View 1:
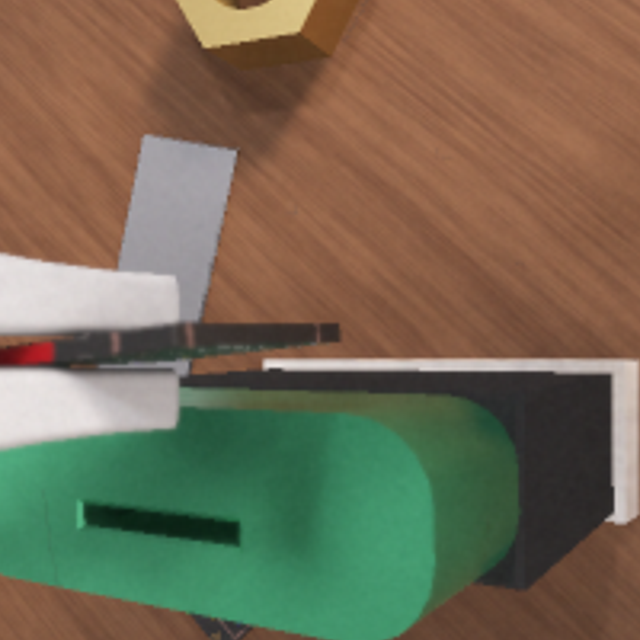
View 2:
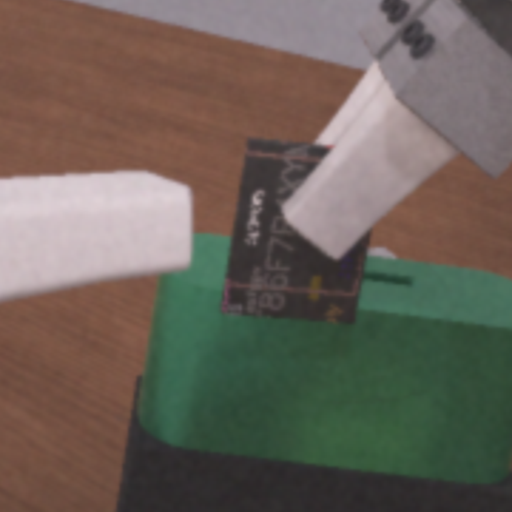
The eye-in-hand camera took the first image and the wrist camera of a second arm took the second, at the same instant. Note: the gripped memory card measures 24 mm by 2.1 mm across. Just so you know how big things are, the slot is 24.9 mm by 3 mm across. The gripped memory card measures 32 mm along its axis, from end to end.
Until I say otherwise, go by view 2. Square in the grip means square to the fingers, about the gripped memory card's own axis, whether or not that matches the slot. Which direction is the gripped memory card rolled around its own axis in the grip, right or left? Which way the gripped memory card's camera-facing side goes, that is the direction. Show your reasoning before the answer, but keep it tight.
Across its leading end, its midline runs from [220, 311] to [352, 321]
Square in the fingers, that would run from [219, 308] to [354, 325]
So it's rolled about 6° right
Answer: Right
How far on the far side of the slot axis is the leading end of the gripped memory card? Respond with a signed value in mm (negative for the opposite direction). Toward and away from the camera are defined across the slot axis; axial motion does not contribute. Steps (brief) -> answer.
View 2: leading end at [287, 316], slot at [350, 273]
View 1: leading end at [248, 343], slot at [153, 524]
Let g be the gap along the axis, d the offset away from view 2's camera, and s the offset to the right in view 2
s ≈ -9.9 mm
In view 2 it looks -9.7 mm out along the axis: 0.92 g + 0.39 d + 0.01 s = -9.7
In view 1 it looks -17.1 mm across the axis (down is positive): 0.86 d - 0.5 s = -17.1
Solving: g = 0.4 mm, d = -25.6 mm
Answer: -25.6
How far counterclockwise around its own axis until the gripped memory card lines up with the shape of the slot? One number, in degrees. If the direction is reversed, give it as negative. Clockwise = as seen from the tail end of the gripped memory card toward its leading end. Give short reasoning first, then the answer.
Across its leading end, its midline runs from [220, 311] to [352, 321]
Matched to the slot, that would run from [219, 308] to [354, 325]
So it's rolled about 6° counterclockwise
Answer: -6
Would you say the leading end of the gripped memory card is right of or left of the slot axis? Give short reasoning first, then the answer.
Leading end at [287, 316], slot at [350, 273]
Gap along the axis ≈ 0.2 mm
Pushed straight in, it lands at [287, 318]
Its miss has a component of 54.0 px left
Scale that way ≈ 5.44 px/mm
Offset = 54.0 / 5.44 = 9.9 mm
Answer: Left
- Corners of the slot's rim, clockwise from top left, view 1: [80, 503], [236, 523], [236, 548], [80, 525]
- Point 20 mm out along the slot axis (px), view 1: [44, 557]
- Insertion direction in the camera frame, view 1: [0.57, -0.03, 0.82]
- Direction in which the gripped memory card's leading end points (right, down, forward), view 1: [0.56, -0.02, 0.83]
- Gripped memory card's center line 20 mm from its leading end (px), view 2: [305, 210]
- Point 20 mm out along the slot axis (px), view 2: [368, 177]
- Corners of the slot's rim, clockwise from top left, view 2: [286, 261], [411, 278], [414, 284], [288, 268]
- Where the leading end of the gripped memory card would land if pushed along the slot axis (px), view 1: [249, 343]
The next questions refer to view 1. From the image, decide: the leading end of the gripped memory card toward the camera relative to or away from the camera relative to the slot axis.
Toward
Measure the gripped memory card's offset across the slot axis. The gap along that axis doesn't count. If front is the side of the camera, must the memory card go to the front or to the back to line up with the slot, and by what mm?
To the back, 19.0 mm.
